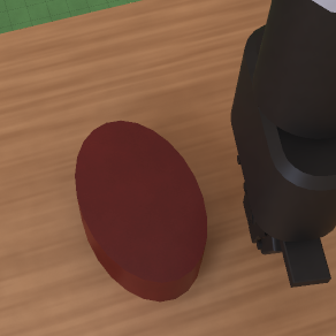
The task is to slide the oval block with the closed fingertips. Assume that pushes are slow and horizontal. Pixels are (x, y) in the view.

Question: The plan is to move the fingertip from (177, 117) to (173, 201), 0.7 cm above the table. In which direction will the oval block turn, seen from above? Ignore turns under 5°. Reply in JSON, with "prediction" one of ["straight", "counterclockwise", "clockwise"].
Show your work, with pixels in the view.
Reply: In the view, it goes mostly down.
The center of mass is at (140, 209). Projected to the push's height, it's at (140, 215).
The push's line passes right of the center of mass.
Pushing down, right of the center of mass, turns it clockwise.
Answer: {"prediction": "clockwise"}
